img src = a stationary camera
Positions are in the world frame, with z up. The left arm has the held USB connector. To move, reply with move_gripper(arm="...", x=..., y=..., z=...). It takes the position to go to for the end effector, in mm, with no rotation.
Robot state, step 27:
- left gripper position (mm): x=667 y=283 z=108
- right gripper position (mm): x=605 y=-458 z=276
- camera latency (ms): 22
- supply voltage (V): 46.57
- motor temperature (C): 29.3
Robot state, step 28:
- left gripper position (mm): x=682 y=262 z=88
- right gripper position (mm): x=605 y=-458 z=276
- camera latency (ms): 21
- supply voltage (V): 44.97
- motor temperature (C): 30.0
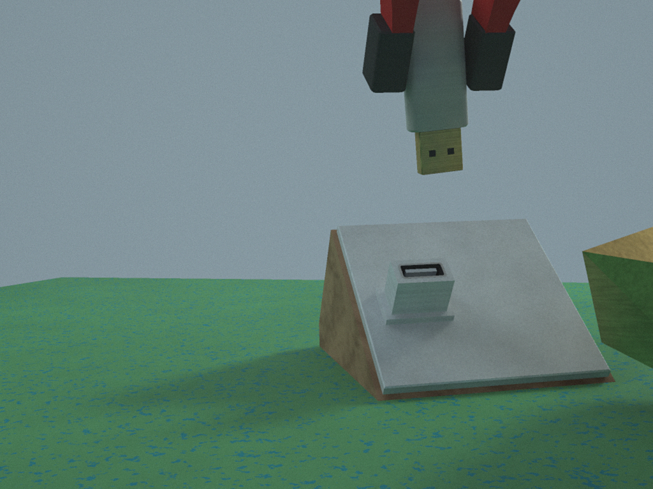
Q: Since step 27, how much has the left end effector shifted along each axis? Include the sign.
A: x=15 y=-21 z=-20
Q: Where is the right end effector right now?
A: x=605 y=-458 z=276
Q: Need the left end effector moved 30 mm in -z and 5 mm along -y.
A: move_gripper(arm="left", x=682, y=257, z=58)
